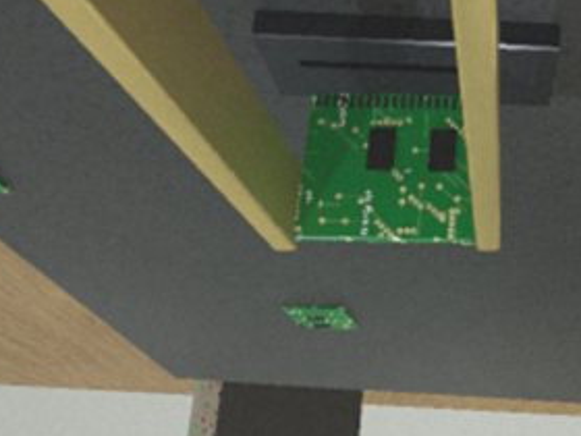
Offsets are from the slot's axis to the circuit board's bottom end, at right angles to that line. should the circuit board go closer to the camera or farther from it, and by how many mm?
farther from the camera, 4 mm

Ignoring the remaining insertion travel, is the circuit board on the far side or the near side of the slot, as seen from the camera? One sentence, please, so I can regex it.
It is on the near side.

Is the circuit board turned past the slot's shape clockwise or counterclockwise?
counterclockwise

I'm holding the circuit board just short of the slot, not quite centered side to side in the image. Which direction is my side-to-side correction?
Leftward.

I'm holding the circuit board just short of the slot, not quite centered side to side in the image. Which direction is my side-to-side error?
Rightward.
